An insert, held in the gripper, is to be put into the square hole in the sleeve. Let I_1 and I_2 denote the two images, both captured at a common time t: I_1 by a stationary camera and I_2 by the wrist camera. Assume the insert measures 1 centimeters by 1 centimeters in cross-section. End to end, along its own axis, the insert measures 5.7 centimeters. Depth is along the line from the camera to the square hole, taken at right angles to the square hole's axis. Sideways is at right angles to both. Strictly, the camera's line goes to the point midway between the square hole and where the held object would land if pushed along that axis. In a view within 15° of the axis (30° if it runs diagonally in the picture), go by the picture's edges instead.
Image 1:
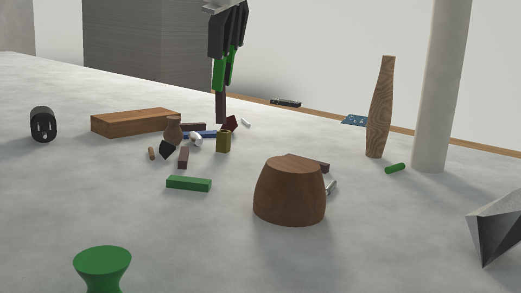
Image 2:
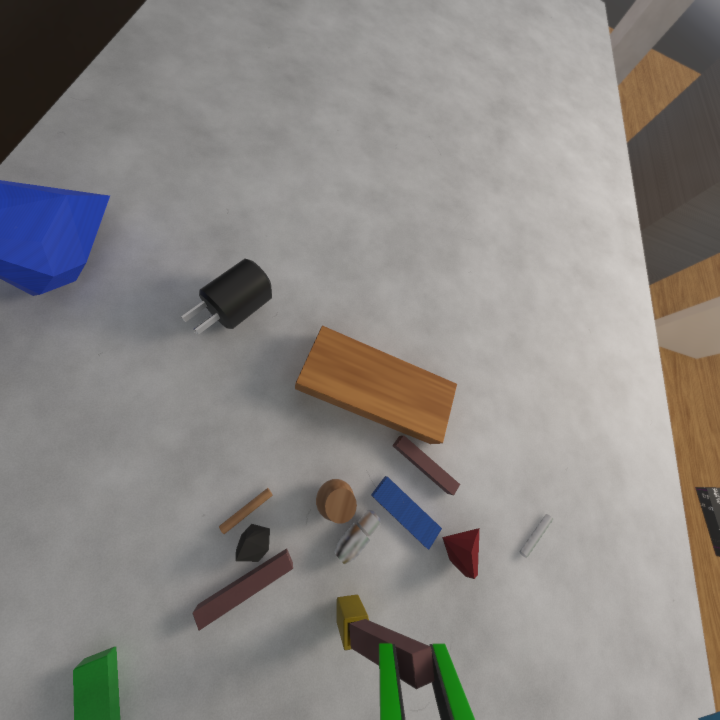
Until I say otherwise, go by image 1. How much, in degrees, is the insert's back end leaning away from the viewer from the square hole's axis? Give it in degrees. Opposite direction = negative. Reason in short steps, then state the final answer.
If it were straight, the insert would be seen about 76° from end-on
It's seen about 96° from end-on
Its back end leans 96 - 76 = 20° away from the viewer, so its tip points toward the viewer
Answer: 20
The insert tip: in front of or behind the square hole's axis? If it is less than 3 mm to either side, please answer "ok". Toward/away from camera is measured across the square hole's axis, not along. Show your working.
Image 1: tip at (221, 123), square hole at (224, 131)
Image 2: tip at (358, 633), square hole at (356, 632)
Let g be the gap along the axis, d the offset away from image 1's camera, and s the offset to the right in image 1
s ≈ -4.3 mm
In image 1 it looks 9.1 mm out along the axis: 0.97 g + 0.26 d = 9.1
In image 2 it looks 0.7 mm across the axis (right is positive): 1.0 d + 0.03 s = 0.7
Solving: g = 9.2 mm, d = 0.8 mm
Answer: ok
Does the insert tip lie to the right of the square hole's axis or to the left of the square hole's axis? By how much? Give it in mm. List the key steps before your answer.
Tip at (221, 123), square hole at (224, 131)
Gap along the axis ≈ 9.2 mm
Pushed straight in, it lands at (220, 130)
Its miss has a component of 3.4 px to the left
Scale that way ≈ 0.79 px/mm
Offset = 3.4 / 0.79 = 4.3 mm
Answer: left, 4.3 mm
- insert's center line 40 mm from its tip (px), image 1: (220, 92)
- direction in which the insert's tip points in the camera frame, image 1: [0.03, 1.00, -0.04]
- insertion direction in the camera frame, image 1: [-0.08, 0.95, 0.29]
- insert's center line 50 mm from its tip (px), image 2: (413, 661)
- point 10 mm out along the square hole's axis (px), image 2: (360, 643)
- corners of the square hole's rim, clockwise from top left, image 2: (347, 622), (365, 619), (365, 642), (347, 645)
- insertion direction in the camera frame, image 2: [-0.22, 0.29, 0.93]
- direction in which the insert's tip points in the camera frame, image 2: [-0.47, 0.46, 0.75]
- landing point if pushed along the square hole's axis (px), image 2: (354, 623)
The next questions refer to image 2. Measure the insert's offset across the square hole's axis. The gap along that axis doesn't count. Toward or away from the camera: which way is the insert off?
Toward the camera
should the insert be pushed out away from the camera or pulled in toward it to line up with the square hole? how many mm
pushed out away from the camera, 4.4 mm
